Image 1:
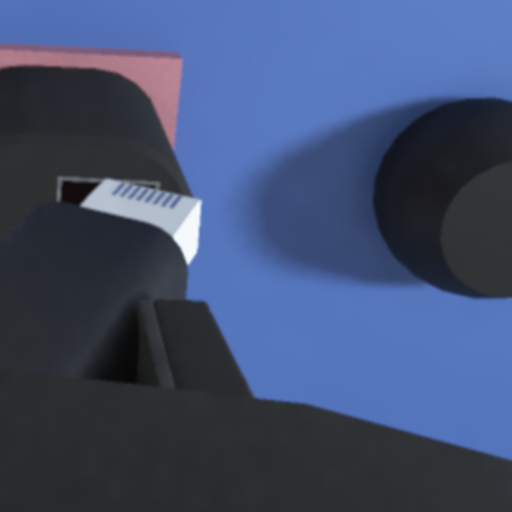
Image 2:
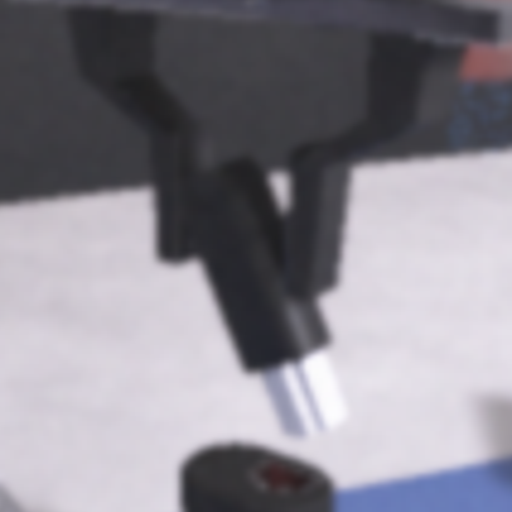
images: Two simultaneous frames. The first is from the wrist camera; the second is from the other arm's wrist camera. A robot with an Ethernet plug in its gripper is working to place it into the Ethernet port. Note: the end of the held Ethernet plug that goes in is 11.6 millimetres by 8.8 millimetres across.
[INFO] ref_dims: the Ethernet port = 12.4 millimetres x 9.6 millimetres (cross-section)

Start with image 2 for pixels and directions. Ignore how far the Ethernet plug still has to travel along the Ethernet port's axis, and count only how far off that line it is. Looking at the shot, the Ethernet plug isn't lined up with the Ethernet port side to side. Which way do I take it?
Left
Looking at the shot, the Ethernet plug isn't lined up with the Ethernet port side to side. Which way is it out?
Right
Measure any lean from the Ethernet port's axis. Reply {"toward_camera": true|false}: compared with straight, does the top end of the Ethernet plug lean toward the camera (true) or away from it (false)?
{"toward_camera": false}
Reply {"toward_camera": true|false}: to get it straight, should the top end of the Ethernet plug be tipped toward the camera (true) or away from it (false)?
{"toward_camera": true}
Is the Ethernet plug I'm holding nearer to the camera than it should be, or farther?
It's farther than it should be.
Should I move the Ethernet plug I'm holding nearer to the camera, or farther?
I should move it nearer.
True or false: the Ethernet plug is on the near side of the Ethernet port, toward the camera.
False
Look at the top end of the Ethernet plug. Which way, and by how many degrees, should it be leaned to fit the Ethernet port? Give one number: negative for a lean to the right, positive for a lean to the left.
-23°
